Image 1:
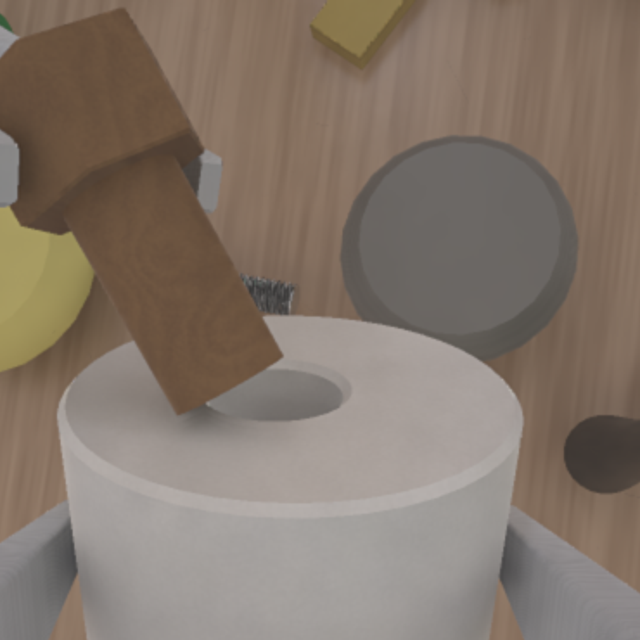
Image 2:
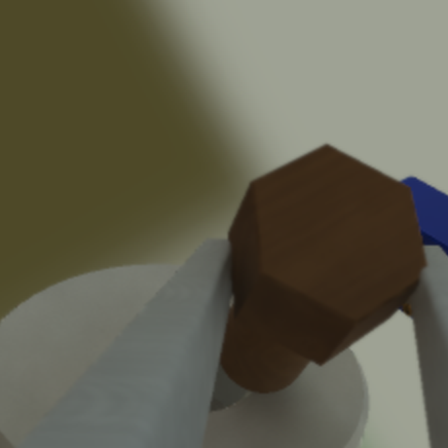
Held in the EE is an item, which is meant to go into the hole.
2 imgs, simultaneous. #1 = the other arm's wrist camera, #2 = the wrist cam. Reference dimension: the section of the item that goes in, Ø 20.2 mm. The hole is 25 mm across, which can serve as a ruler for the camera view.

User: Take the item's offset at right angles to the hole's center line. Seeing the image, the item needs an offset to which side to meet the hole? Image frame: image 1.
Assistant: The right
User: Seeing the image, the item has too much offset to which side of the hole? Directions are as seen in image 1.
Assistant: The left
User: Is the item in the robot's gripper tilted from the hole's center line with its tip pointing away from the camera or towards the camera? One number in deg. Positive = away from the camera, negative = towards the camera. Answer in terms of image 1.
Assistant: -19
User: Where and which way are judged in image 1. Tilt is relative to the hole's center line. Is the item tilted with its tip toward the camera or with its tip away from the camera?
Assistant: It's tilted 19° with its tip toward the camera.
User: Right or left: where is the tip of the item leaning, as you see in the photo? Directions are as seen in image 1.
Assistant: right
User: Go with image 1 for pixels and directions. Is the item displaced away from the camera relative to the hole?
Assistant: No
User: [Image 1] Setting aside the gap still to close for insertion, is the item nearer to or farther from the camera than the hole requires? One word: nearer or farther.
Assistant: nearer
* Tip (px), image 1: (230, 385)
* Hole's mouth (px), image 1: (275, 387)
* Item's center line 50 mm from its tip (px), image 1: (74, 107)
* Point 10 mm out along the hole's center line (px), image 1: (275, 335)
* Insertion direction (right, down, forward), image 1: [-0.01, 0.90, 0.43]
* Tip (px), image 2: (262, 346)
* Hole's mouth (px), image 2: (193, 367)
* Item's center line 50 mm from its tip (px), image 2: (330, 242)
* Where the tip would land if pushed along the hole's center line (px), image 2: (258, 368)
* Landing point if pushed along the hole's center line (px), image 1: (231, 416)
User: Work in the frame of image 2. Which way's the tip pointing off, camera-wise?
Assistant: Away from the camera.
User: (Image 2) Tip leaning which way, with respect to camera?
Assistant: Away from the camera.
